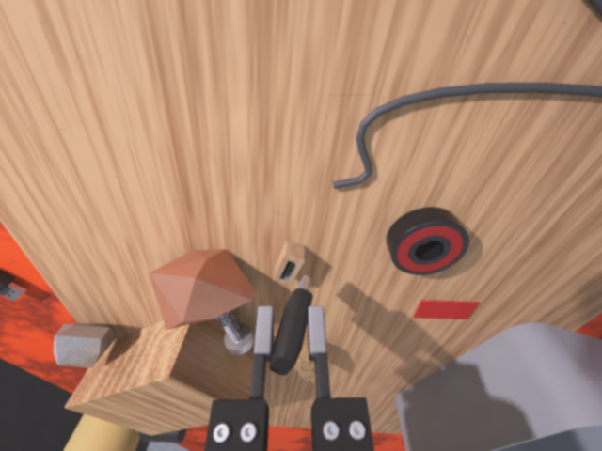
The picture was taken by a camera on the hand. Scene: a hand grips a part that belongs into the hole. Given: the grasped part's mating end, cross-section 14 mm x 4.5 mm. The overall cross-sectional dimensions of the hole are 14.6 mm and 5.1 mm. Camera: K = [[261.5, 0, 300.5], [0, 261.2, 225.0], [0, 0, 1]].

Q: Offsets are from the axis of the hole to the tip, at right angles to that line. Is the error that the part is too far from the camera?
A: Yes

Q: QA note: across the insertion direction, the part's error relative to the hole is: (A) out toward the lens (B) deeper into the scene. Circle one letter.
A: B

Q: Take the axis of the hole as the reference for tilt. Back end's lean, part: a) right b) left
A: b

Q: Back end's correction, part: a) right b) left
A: a

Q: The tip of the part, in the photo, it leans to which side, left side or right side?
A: right

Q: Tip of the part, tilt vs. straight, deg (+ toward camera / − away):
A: -4°

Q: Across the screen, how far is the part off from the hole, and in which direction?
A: 8 mm to the right

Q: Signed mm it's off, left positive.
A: -8 mm
